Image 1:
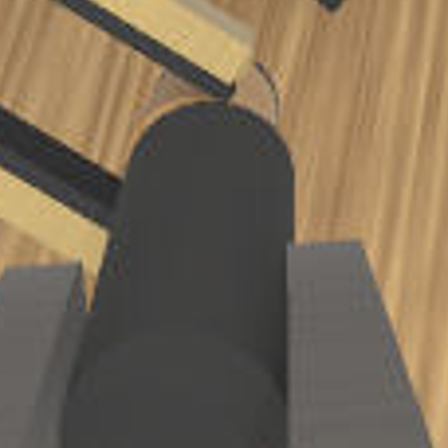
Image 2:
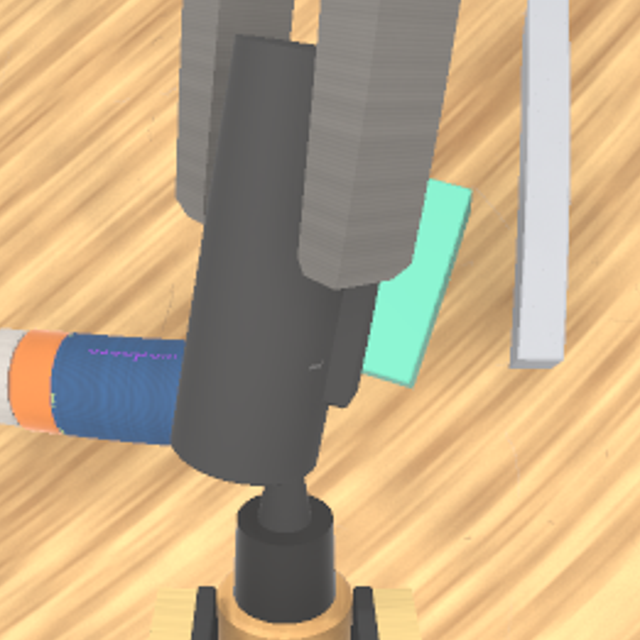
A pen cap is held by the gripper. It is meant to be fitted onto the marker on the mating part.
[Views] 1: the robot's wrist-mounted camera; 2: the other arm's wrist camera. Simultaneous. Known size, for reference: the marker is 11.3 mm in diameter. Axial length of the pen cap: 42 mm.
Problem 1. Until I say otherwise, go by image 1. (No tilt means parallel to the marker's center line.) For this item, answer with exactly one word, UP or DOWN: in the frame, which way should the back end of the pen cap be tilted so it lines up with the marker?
UP
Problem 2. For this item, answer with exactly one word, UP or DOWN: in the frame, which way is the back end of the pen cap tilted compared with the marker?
DOWN
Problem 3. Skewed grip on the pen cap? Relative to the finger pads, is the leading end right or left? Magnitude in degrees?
Right, 1°
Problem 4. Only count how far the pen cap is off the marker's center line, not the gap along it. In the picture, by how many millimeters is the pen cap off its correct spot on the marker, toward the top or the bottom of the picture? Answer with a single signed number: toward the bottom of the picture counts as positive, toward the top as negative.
-4 mm
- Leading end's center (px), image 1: [210, 178]
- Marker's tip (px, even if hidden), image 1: [187, 215]
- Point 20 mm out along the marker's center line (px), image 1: [171, 275]
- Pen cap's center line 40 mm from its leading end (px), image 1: [177, 417]
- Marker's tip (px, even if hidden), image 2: [285, 461]
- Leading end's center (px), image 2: [243, 450]
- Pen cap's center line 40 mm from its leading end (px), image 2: [309, 72]
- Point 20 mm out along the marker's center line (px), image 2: [285, 290]
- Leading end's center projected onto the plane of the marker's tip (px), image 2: [243, 461]
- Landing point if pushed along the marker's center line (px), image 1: [211, 175]
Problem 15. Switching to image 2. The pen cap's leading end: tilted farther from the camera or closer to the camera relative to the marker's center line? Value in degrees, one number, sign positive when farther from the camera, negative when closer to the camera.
-5
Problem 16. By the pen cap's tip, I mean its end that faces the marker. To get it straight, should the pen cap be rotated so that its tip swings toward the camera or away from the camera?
Away from the camera
